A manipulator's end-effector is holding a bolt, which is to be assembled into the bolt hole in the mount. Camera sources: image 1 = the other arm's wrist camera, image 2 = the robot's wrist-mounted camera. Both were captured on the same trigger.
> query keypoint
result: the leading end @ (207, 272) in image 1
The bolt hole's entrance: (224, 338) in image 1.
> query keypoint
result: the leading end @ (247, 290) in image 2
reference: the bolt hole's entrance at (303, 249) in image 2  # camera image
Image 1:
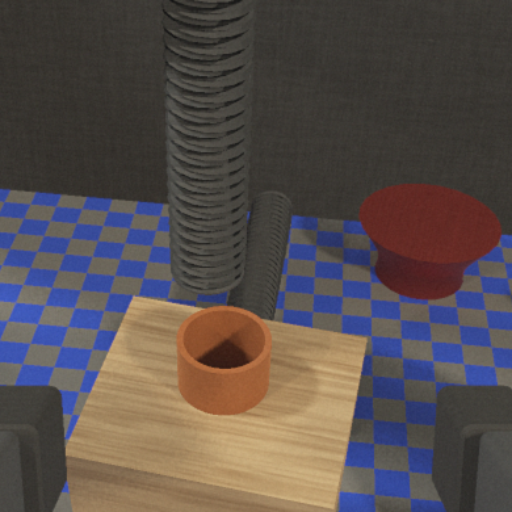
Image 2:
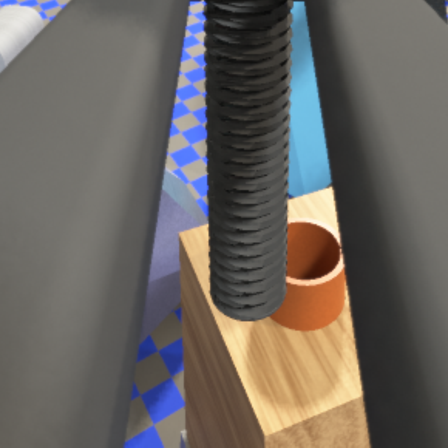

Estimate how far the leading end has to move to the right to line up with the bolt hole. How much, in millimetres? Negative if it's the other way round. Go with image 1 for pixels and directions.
3.5
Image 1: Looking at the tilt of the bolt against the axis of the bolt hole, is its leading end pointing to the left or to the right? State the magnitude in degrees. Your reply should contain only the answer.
0.0°
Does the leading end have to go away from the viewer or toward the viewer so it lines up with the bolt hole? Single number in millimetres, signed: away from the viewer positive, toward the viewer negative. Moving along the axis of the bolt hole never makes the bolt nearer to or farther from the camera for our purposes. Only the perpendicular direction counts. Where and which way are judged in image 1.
-17.4
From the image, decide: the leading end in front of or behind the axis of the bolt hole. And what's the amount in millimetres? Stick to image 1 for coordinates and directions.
17.4 mm behind
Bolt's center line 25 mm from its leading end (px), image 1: (208, 172)
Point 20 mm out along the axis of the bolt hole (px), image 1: (225, 262)
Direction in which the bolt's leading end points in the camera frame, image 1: [-0.04, 0.66, 0.75]
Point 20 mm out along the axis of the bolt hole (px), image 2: (305, 174)
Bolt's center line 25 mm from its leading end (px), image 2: (247, 188)
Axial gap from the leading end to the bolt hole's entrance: 2.3 mm
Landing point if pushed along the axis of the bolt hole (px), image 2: (247, 299)
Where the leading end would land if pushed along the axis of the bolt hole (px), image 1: (207, 280)
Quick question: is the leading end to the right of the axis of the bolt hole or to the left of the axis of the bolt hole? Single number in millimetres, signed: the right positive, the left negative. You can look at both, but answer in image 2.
-11.5
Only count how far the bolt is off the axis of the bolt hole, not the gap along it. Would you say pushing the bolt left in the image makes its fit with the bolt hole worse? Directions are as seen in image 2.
Yes
